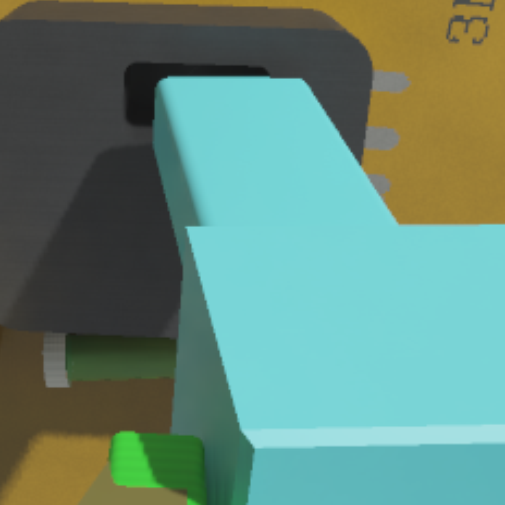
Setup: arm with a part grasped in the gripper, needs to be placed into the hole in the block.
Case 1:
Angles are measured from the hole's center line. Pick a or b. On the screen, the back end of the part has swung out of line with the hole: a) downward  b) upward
a
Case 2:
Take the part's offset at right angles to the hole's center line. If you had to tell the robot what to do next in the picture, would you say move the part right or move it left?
I'd say move it left.
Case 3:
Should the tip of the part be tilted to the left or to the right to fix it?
The tip should be tilted to the right.
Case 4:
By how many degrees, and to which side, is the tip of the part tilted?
7° to the left
